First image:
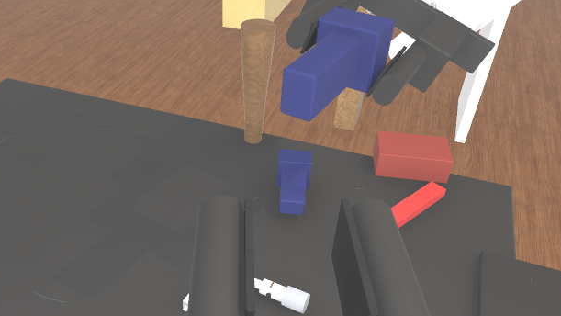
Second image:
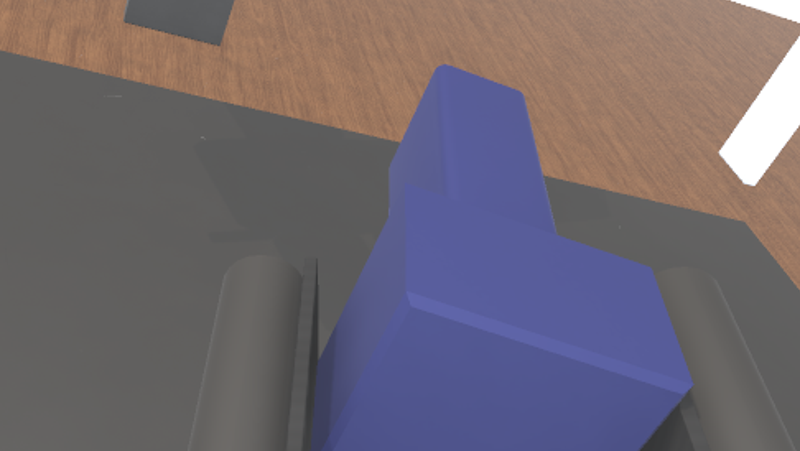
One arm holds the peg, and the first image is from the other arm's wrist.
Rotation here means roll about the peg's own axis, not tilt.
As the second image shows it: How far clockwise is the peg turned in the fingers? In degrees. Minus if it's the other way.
20

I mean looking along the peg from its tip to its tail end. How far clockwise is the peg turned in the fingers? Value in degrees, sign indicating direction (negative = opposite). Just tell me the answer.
-20

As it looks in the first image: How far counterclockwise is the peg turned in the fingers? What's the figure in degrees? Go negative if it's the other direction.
20

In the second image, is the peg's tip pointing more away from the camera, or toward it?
away

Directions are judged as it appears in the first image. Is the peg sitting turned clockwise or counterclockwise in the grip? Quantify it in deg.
20° counterclockwise
